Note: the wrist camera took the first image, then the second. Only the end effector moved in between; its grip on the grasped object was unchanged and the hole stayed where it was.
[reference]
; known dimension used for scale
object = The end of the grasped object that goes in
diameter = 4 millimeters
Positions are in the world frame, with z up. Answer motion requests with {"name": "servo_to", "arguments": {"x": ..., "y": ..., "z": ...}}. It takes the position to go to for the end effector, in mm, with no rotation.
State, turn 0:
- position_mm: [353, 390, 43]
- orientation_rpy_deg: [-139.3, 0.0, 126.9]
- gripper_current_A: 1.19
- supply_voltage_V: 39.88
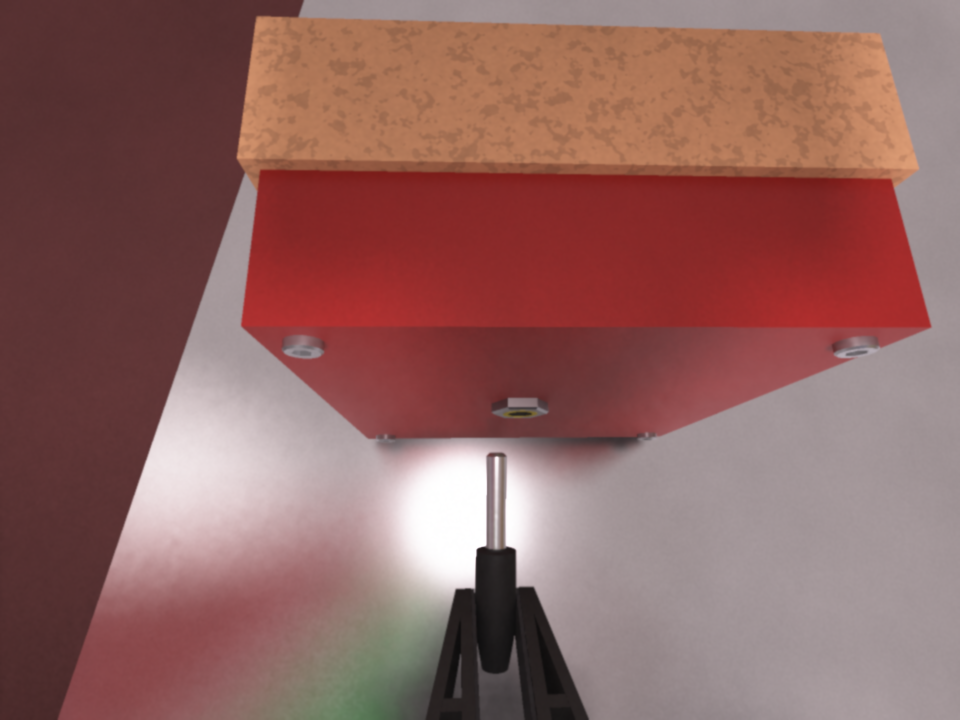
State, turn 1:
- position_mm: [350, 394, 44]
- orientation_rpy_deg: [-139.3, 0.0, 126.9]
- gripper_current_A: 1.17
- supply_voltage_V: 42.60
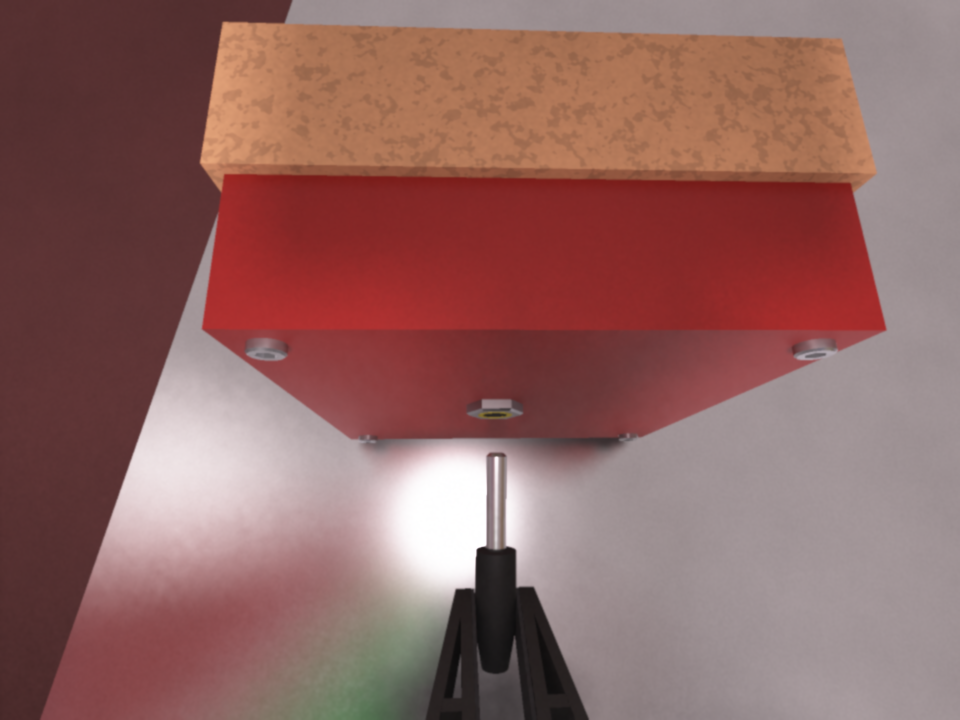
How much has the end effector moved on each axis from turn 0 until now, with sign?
[-3, 4, 1]

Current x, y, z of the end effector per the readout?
[350, 394, 44]
